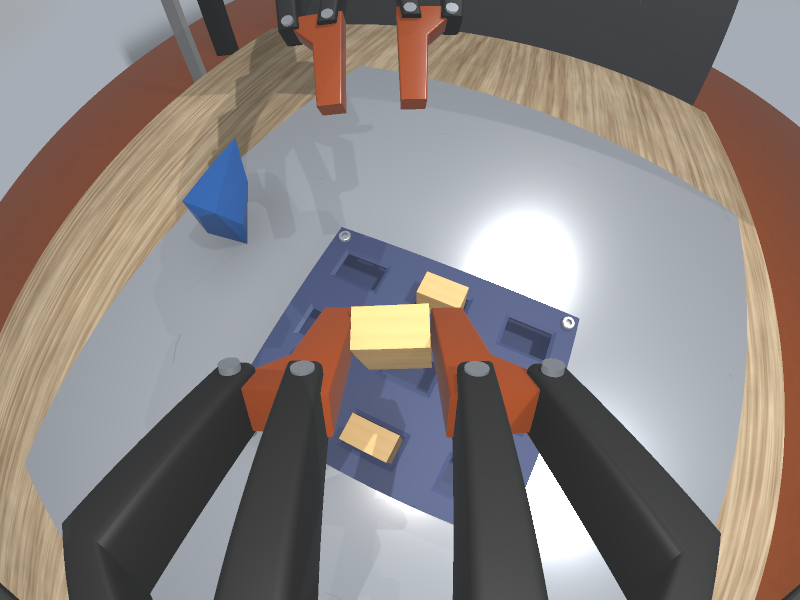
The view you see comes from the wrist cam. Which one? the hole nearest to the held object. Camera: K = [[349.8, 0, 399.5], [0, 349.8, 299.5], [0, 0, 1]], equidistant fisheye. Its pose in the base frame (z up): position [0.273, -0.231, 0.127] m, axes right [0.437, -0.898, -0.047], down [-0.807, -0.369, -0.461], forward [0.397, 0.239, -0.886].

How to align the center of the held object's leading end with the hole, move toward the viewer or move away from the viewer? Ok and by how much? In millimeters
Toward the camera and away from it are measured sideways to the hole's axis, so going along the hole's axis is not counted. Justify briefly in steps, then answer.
Leading end at [400, 351], hole at [409, 367]
Gap along the axis ≈ 38.5 mm
Pushed straight in, it lands at [404, 380]
Its miss has a component of 12.2 px toward the viewer
Scale that way ≈ 2.24 px/mm
Offset = 12.2 / 2.24 = 5.4 mm
Answer: Away, 5.4 mm
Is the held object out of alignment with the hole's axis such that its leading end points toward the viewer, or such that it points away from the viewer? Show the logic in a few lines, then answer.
Leading end at [400, 351]
20 mm back along its center line: [392, 334]
If it were straight, that would be at [396, 327]
The difference has a component of 6.3 px toward the viewer
At about 3.43 px/mm, that's 6.3 / 3.43 = 1.8 mm
Its tail end leans asin(1.8 / 20) = 5° that way, so its leading end points away from the viewer
Answer: Away
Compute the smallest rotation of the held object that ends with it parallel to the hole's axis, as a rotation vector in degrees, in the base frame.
[0, 6, 0]
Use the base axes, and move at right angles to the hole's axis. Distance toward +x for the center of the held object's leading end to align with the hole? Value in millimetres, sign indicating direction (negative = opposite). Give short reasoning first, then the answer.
Move to the right ≈ 2.9 mm, along [0.52, -0.85, 0.00]
Move away from the viewer ≈ 5.5 mm, along [0.85, 0.52, 0.00]
x: 2.9 × 0.52 + 5.5 × 0.85 = 6.2 mm
Answer: 6.2
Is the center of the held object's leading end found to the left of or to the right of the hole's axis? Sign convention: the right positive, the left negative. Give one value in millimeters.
-2.9
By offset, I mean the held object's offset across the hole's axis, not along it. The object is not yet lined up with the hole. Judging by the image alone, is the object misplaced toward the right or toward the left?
Toward the left
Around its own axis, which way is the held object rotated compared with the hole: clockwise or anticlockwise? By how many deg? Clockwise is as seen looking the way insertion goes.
Anticlockwise, 26°
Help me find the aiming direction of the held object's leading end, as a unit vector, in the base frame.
[0.11, 0.00, -0.99]
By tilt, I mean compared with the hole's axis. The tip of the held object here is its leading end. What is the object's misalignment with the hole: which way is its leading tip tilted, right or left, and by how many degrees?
Right, 3 degrees
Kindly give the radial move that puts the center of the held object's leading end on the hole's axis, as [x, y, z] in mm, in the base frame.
[6.1, 0.4, 0.0]
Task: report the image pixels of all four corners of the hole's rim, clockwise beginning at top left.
[393, 344], [440, 364], [426, 392], [379, 371]
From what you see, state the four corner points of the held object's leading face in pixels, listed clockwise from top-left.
[369, 335], [430, 333], [431, 367], [369, 369]
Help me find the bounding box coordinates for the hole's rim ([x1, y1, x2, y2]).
[379, 344, 440, 392]
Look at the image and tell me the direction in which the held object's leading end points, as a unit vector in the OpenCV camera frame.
[0.10, 0.37, 0.92]
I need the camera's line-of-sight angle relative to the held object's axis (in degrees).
15°
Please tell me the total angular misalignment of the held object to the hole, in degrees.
6°
